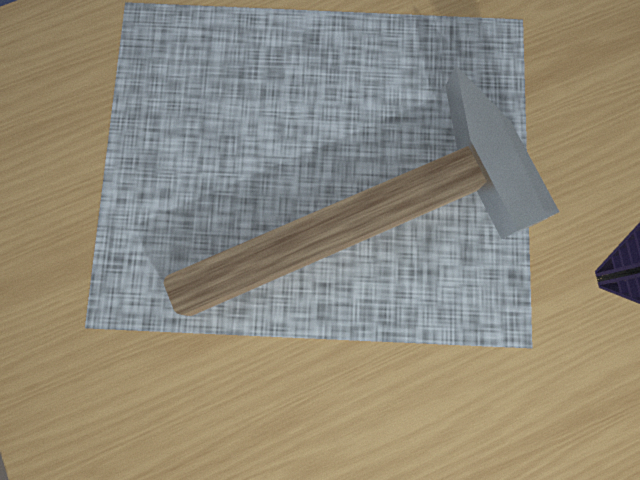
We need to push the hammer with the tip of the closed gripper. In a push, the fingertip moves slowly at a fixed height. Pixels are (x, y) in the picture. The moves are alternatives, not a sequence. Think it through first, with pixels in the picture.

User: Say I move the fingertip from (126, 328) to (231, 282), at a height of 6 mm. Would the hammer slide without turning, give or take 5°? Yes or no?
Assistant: Center of mass: (478, 171)
Looking along the push, its line passes 1 mm right of the center of mass.
That leaves almost no lever to turn it.
Answer: Yes

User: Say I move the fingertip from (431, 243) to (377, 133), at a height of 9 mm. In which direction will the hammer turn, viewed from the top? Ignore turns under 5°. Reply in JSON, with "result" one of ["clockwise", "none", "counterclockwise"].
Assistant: Center of mass: (478, 171)
Looking along the push, its line passes 50 mm left of the center of mass.
Pushing on the left turns it clockwise.
Answer: {"result": "clockwise"}

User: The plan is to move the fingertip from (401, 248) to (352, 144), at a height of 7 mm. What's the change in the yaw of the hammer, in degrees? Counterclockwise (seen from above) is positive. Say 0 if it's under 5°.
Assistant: Center of mass: (478, 171)
Looking along the push, its line passes 69 mm left of the center of mass.
Pushing on the left turns it clockwise.
Answer: -44

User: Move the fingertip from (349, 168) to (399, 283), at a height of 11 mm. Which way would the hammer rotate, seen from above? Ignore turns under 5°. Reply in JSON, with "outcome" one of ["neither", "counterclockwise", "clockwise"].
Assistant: Center of mass: (478, 171)
Looking along the push, its line passes 80 mm right of the center of mass.
Pushing on the right turns it counterclockwise.
Answer: {"outcome": "counterclockwise"}

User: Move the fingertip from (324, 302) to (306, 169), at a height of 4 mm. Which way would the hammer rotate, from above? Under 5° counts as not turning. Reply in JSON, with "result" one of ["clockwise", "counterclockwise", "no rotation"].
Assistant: Center of mass: (478, 171)
Looking along the push, its line passes 116 mm left of the center of mass.
Pushing on the left turns it clockwise.
Answer: {"result": "clockwise"}

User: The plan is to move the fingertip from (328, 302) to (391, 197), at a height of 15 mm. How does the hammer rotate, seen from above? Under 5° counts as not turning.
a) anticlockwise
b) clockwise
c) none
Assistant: Center of mass: (478, 171)
Looking along the push, its line passes 41 mm left of the center of mass.
Pushing on the left turns it clockwise.
Answer: b
